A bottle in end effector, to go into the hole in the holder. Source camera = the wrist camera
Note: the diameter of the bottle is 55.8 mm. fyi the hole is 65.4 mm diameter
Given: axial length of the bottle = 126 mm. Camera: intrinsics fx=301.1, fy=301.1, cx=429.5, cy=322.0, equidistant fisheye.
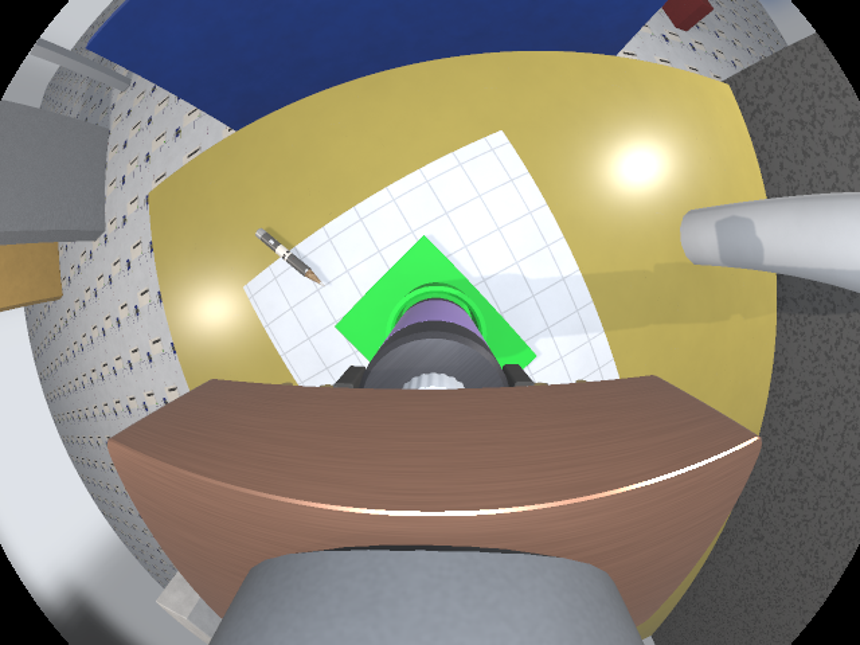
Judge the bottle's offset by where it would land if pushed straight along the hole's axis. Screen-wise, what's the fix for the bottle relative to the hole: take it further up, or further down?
Take it further down on the screen.
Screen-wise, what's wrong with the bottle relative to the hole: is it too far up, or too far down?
It's too far up on the screen.
